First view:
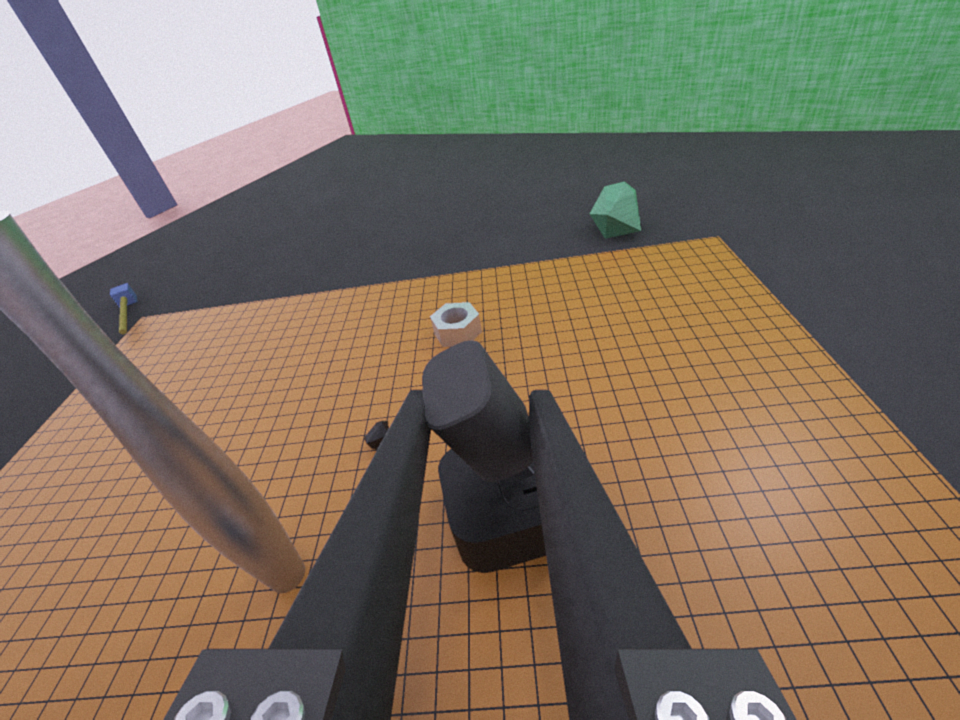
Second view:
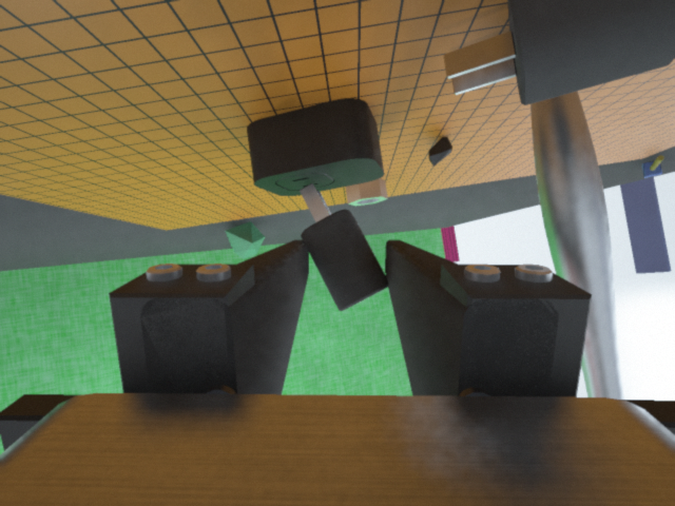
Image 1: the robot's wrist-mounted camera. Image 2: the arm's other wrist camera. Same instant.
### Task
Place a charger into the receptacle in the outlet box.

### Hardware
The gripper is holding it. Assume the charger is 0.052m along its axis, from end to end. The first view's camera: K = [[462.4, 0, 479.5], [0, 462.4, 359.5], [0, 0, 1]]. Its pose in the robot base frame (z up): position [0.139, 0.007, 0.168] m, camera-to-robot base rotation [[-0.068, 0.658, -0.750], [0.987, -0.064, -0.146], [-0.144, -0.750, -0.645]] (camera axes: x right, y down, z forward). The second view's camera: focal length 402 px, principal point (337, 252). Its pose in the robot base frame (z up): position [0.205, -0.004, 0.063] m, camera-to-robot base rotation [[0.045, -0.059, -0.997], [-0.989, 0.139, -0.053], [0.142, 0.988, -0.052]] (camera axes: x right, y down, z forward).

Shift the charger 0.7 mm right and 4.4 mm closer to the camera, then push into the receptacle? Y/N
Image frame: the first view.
No. Tilt the charger's tail end 19.6 deg right and 4.3 deg farther from the camera, pivoting on its tip. Turn it 6.2 deg counterclockwise, as seen from its tail end. Then make that move, and guide it straight in.
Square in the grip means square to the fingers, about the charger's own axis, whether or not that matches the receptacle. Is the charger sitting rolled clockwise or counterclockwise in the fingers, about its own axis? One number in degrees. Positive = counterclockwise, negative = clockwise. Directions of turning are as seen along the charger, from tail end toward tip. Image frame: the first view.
8.7
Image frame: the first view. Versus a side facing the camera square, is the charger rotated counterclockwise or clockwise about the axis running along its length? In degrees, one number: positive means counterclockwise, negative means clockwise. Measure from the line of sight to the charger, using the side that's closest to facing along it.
-22.5
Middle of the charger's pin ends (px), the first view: (523, 462)
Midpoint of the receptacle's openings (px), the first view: (526, 475)
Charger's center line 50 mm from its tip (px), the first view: (456, 384)
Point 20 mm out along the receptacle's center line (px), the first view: (522, 441)
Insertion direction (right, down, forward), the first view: [0.14, 0.75, 0.65]
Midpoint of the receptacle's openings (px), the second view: (305, 182)
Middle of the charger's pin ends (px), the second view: (309, 190)
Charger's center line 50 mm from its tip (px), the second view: (364, 293)
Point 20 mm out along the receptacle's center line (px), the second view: (312, 229)
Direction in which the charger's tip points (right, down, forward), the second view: [-0.46, -0.88, 0.14]
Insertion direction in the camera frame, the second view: [-0.14, -0.99, 0.05]
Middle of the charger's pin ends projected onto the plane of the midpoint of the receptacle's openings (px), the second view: (308, 184)
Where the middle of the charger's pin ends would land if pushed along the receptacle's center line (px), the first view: (523, 466)
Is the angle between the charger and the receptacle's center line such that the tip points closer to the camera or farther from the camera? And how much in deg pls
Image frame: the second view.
Farther, 6.4 deg
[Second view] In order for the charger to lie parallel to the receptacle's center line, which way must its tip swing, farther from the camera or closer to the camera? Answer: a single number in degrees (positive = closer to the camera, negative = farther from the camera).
6.4
